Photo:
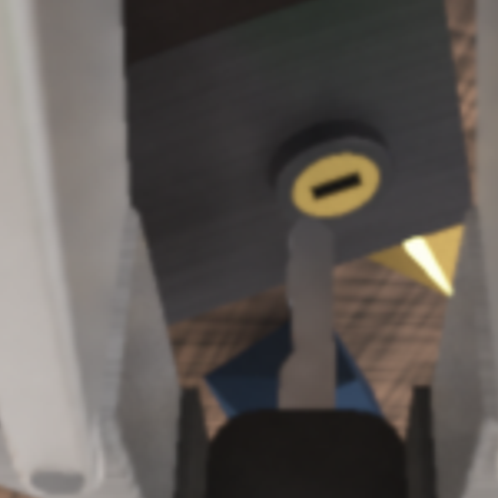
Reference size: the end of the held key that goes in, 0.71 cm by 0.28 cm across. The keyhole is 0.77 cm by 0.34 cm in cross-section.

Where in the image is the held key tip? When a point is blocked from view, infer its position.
(308, 223)
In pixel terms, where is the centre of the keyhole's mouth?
(336, 185)
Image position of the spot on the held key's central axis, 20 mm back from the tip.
(307, 338)
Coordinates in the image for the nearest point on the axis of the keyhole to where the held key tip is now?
(349, 220)
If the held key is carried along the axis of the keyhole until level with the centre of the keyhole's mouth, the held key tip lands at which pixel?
(296, 187)
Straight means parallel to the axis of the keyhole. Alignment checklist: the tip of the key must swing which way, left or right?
left
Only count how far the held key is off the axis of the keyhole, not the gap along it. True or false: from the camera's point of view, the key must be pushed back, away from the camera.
True
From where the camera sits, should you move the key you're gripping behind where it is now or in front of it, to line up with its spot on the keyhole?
Behind
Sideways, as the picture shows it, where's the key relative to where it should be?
Too far left
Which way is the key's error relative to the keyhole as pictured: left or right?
Left
